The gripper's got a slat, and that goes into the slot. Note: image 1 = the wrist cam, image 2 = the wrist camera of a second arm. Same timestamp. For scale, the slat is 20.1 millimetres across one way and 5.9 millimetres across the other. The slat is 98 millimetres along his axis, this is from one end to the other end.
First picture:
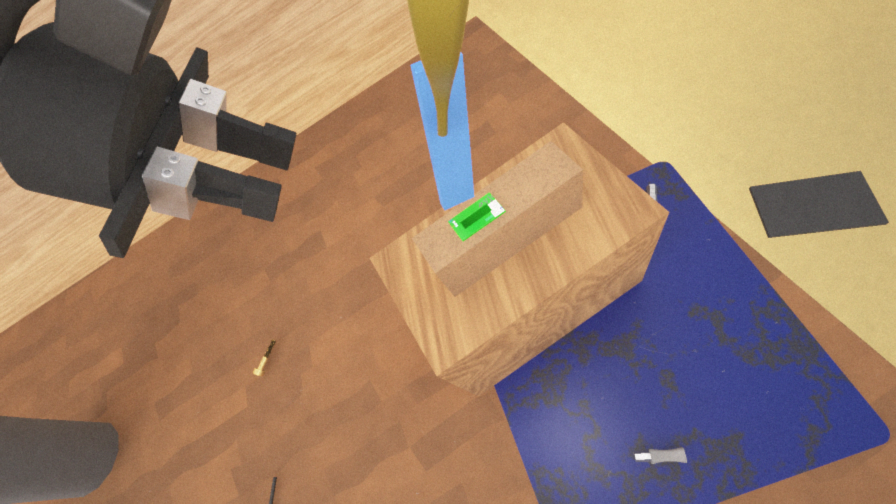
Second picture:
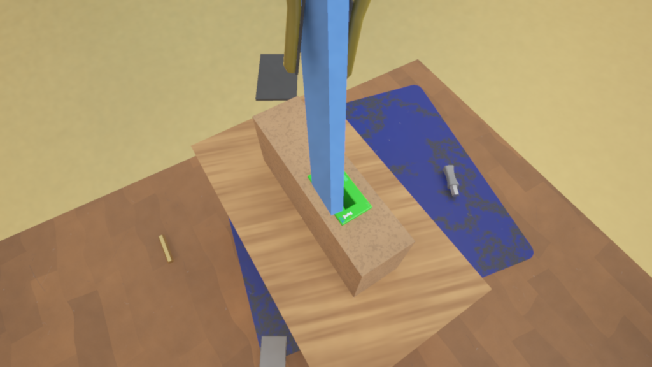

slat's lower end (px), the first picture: (457, 200)
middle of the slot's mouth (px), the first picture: (476, 215)
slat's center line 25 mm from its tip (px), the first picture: (453, 174)
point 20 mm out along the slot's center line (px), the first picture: (468, 198)
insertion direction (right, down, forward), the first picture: [0.28, 0.41, 0.87]
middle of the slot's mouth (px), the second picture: (339, 190)
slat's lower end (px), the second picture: (326, 197)
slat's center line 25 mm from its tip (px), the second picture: (325, 159)
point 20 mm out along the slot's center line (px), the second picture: (341, 169)
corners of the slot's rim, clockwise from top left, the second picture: (323, 178), (333, 173), (355, 203), (345, 209)
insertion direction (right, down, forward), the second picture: [-0.01, 0.50, 0.87]
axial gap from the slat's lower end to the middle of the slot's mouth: 10.3 mm
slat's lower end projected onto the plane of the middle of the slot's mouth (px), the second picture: (326, 207)
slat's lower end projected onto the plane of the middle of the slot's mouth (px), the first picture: (461, 209)

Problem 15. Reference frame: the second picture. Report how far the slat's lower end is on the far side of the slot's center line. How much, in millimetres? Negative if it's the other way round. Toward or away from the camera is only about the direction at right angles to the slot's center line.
-9.6

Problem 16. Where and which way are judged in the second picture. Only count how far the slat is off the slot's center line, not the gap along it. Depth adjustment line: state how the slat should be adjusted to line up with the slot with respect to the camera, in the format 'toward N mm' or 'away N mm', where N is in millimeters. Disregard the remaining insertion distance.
away 9.6 mm

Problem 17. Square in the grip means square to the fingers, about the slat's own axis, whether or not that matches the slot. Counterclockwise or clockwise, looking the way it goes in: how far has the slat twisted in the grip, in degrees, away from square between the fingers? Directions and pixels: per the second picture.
counterclockwise, 26 degrees

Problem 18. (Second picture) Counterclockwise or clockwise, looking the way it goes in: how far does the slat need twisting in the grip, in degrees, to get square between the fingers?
clockwise, 26 degrees

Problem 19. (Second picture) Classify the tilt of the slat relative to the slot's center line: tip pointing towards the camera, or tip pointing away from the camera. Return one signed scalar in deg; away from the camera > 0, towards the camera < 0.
-10

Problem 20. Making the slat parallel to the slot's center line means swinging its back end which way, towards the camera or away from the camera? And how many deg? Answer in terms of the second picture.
10° towards

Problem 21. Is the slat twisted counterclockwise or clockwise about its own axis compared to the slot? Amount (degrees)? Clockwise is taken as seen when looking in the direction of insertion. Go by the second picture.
6° clockwise
